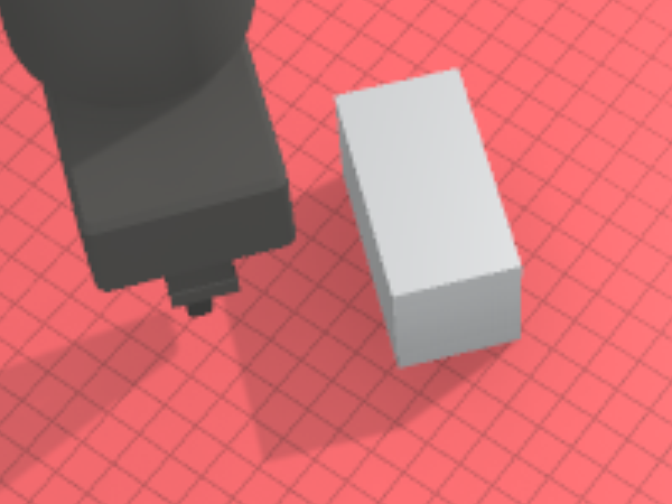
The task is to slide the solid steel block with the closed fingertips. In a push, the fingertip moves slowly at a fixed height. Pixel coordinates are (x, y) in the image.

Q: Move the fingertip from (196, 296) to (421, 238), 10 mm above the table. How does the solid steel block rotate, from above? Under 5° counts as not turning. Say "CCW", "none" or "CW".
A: none
